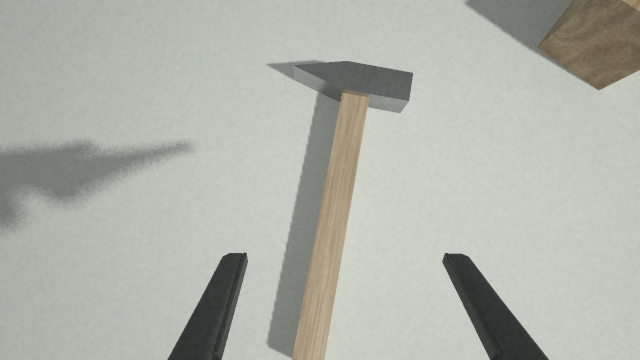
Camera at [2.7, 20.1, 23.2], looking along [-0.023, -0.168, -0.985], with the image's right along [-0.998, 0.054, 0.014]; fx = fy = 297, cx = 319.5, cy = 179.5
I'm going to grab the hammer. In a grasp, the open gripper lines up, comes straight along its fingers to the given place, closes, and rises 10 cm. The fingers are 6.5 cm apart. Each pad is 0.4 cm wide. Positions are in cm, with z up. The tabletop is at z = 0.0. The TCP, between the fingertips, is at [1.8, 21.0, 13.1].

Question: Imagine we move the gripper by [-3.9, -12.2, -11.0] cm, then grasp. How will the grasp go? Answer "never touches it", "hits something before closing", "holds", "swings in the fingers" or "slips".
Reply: hits something before closing
